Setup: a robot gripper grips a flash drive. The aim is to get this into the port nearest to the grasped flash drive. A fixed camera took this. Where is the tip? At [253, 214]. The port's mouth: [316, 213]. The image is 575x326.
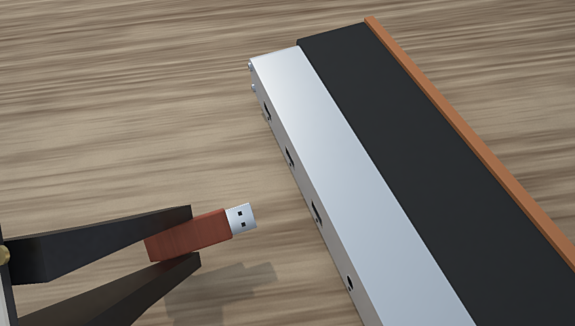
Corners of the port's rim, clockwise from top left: [311, 200], [321, 220], [322, 227], [312, 206]
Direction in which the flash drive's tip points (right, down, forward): [0.94, -0.30, 0.14]
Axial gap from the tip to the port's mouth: 27.6 mm
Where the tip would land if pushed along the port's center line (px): [308, 196]

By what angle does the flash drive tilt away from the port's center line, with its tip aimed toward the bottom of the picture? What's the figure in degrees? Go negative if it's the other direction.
0

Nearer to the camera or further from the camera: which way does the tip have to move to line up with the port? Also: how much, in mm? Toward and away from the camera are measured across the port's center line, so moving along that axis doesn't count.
Can't tell exactly from this view: probably between 14.0 mm nearer and 4.0 mm nearer. I'd look again from closer, or from another side.

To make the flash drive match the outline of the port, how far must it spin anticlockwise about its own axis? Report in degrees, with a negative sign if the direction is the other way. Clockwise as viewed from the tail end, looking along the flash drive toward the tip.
43

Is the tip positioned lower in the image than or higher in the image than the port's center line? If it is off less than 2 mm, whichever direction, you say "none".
Higher

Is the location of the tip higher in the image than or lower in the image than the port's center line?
Higher
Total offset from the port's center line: 10.4 mm
